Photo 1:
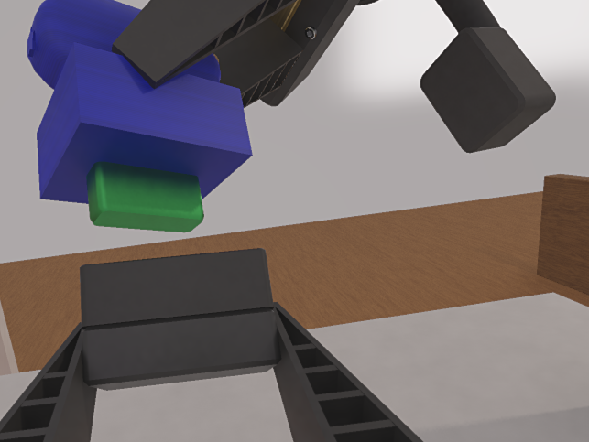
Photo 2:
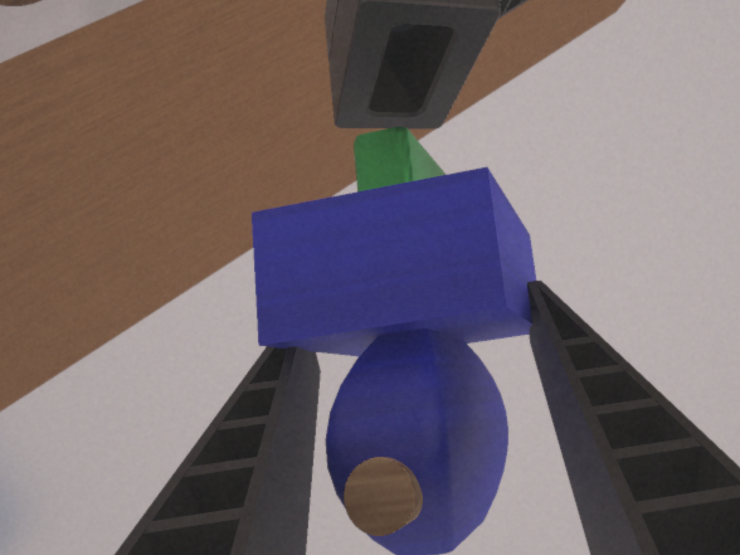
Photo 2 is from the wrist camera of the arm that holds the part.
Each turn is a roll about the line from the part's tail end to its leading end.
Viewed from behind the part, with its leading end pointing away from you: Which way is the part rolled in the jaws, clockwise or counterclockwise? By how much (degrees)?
counterclockwise, 15 deg

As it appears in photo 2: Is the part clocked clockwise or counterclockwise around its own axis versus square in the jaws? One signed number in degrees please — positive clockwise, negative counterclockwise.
-15

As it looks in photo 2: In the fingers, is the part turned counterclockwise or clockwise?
counterclockwise

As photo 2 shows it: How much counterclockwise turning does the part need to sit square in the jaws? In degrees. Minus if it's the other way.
-15
